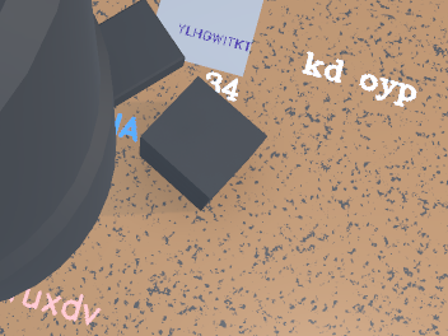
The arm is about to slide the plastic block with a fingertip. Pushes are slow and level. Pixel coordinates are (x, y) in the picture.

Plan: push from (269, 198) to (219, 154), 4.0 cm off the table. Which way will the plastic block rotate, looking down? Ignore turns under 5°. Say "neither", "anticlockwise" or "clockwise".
neither
